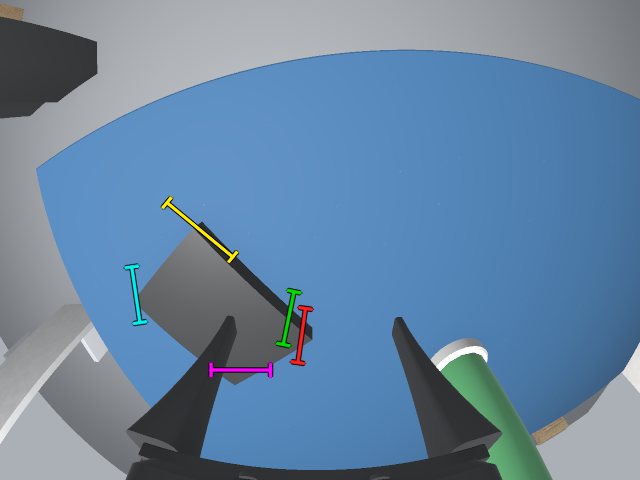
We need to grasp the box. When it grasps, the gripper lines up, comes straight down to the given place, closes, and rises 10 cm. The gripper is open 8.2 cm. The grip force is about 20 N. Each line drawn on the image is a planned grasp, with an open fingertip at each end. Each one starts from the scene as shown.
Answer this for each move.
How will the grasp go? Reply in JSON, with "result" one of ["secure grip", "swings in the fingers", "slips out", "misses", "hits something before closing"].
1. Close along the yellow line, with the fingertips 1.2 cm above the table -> {"result": "hits something before closing"}
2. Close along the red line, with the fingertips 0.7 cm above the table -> {"result": "slips out"}
